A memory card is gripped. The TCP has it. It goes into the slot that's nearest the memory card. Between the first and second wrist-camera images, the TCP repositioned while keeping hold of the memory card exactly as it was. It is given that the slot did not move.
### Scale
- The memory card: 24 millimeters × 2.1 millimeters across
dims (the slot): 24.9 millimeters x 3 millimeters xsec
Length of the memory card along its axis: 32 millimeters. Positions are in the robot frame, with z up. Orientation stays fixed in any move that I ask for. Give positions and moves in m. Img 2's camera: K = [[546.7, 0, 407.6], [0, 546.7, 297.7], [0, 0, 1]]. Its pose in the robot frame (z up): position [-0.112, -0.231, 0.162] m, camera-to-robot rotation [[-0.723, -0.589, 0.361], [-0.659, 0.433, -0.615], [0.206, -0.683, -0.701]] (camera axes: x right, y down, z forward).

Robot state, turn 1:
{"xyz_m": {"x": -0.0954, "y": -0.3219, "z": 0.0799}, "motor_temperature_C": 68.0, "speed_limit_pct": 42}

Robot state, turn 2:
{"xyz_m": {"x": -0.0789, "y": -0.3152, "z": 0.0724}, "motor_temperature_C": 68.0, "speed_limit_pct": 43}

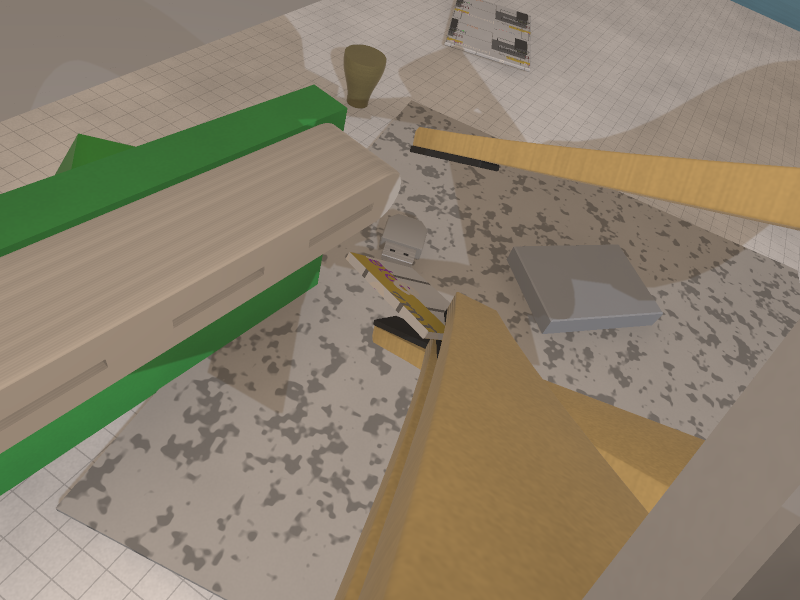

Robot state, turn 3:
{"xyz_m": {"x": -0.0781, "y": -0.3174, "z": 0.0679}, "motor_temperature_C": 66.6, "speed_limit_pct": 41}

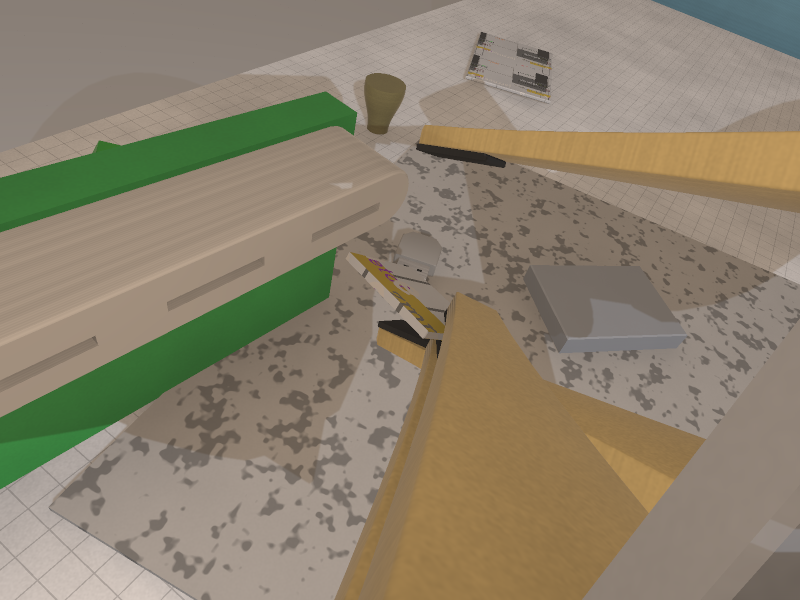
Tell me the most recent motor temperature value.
66.6 C
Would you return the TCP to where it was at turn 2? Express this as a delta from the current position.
{"x": -0.0008, "y": 0.0022, "z": 0.0045}
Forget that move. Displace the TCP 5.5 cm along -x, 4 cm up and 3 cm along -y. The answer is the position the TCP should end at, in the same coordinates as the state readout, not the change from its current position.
{"x": -0.1331, "y": -0.3474, "z": 0.1079}
